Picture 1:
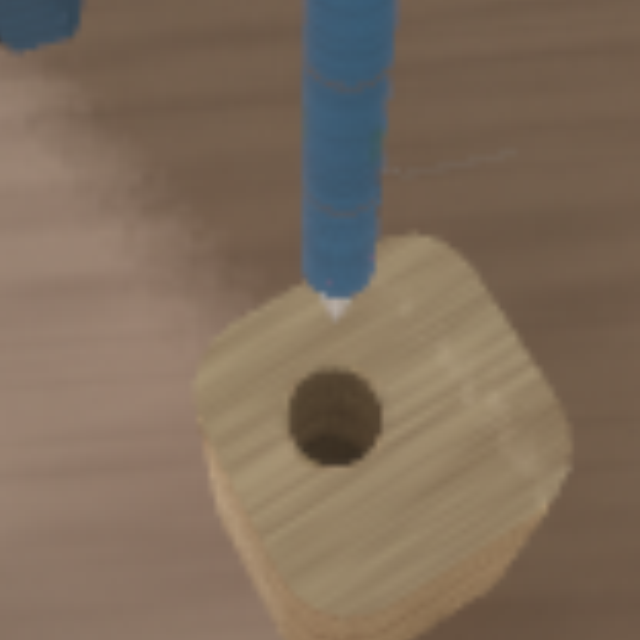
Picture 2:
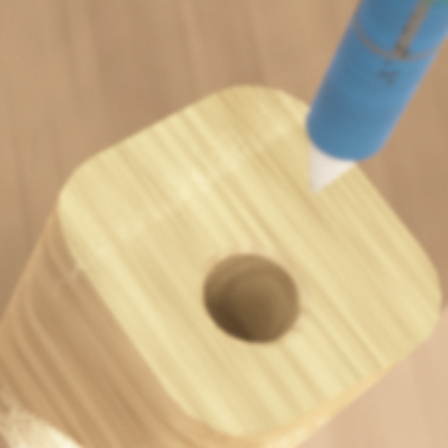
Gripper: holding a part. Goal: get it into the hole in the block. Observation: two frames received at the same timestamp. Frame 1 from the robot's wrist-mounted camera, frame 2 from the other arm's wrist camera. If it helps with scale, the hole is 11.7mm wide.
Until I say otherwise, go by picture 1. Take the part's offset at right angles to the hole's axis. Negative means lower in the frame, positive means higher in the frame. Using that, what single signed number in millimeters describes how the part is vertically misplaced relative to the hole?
+3 mm

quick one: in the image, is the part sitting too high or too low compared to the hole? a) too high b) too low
a

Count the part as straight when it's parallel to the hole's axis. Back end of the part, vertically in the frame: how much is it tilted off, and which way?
7°, up
